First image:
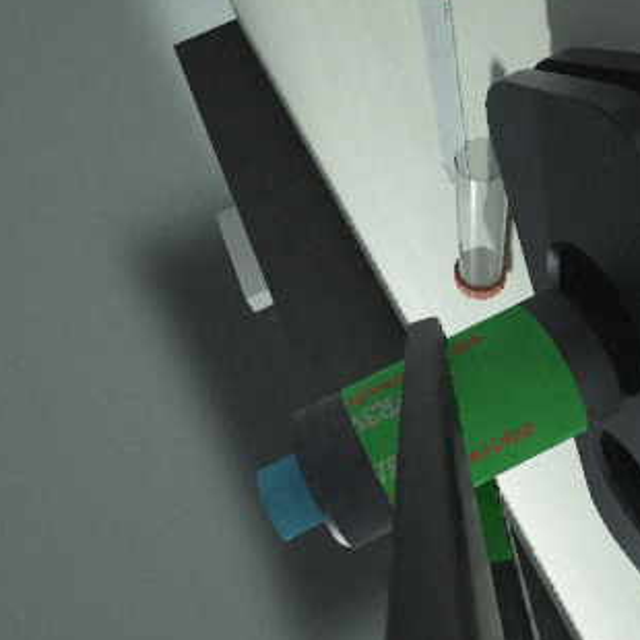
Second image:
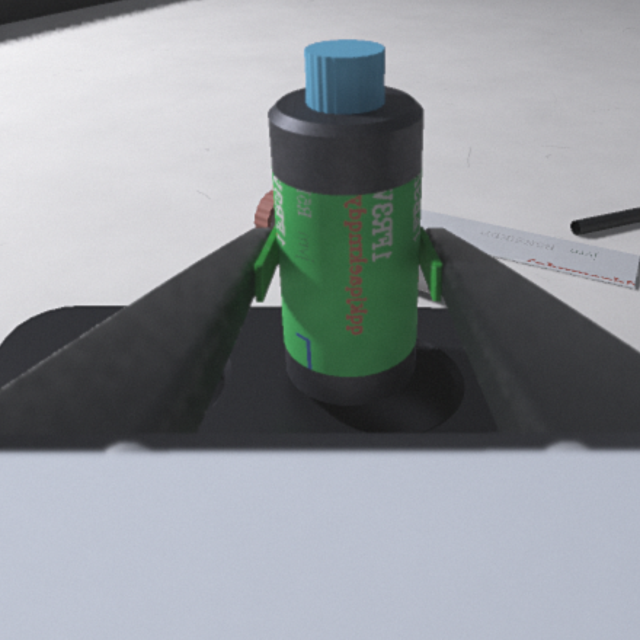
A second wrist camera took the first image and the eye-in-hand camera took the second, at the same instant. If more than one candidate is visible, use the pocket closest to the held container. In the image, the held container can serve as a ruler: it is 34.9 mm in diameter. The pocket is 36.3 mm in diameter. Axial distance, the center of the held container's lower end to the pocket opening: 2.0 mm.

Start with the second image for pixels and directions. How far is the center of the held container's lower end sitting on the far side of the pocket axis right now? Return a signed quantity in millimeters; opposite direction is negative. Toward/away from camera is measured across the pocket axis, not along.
3.2

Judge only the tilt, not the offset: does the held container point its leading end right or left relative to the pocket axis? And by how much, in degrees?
right, 1.0 degrees

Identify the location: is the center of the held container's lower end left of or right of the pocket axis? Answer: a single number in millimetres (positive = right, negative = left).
-10.4

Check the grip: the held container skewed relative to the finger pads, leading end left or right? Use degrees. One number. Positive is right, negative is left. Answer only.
1.0
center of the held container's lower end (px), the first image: (585, 347)
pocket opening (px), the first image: (592, 318)
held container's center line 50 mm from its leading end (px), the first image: (406, 437)
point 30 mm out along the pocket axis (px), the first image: (480, 372)
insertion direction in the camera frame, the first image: [0.90, -0.42, 0.07]
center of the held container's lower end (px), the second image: (350, 365)
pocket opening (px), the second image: (389, 380)
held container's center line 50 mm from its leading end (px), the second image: (347, 200)
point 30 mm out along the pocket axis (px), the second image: (392, 286)
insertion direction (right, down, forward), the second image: [0.00, 0.90, 0.44]
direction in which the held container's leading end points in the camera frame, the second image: [0.01, 0.90, 0.44]
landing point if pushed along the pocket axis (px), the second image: (350, 371)
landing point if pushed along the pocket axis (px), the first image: (592, 344)
